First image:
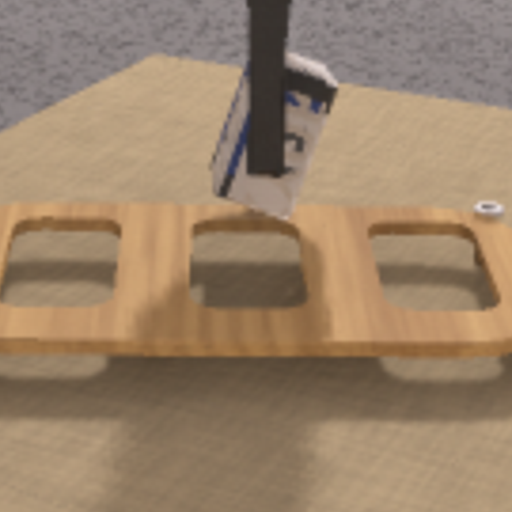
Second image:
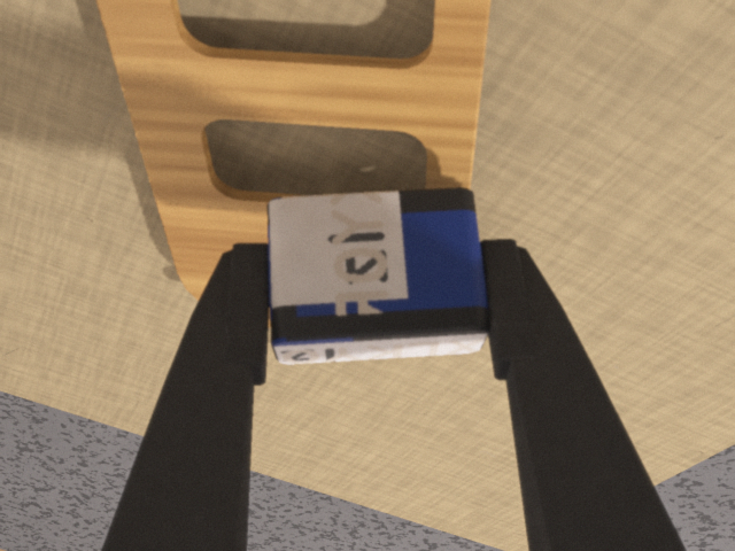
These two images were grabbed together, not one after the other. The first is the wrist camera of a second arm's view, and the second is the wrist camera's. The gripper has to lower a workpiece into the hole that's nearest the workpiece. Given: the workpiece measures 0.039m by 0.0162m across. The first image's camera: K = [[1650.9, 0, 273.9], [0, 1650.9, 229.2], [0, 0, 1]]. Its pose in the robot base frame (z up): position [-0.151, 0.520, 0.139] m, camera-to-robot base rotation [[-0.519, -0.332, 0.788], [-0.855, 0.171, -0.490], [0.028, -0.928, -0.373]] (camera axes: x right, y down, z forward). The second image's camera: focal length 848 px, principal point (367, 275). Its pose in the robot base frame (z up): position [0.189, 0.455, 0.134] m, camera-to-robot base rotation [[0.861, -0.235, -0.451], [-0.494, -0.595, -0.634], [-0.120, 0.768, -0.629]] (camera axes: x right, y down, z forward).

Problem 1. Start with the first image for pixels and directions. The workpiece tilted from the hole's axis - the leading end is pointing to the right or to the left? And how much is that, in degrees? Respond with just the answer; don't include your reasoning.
18° left
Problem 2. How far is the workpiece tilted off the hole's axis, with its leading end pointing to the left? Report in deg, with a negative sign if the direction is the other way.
+18
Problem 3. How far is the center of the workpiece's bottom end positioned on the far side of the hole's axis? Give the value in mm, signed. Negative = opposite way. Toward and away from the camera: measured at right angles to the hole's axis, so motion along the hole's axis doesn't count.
+12.5
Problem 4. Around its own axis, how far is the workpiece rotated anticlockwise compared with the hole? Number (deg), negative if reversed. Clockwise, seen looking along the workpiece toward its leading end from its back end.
-2
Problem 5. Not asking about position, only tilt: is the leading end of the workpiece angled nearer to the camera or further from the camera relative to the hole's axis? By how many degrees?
11° nearer
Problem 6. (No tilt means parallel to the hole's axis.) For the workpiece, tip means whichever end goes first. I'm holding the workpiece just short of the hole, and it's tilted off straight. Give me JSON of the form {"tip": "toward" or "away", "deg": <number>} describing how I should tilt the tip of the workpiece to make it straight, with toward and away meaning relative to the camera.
{"tip": "away", "deg": 11}
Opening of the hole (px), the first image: (247, 261)
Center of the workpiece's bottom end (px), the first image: (248, 191)
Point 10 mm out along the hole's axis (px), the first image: (248, 214)
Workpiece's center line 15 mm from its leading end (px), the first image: (273, 122)
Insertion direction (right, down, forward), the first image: [-0.03, 0.93, 0.37]
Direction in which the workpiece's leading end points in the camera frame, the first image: [-0.34, 0.93, 0.17]
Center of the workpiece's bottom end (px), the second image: (370, 209)
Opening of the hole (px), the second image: (314, 167)
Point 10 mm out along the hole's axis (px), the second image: (306, 202)
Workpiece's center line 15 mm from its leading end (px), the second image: (375, 281)
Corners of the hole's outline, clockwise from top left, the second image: (196, 117), (428, 132), (424, 214), (214, 198)
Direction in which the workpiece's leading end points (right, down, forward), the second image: [-0.07, -0.93, 0.35]
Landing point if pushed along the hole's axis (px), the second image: (376, 173)
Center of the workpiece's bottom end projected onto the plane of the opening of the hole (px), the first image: (247, 237)
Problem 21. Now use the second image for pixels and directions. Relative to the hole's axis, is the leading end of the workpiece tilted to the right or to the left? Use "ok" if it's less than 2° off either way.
Left
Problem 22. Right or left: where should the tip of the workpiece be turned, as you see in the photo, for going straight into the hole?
right
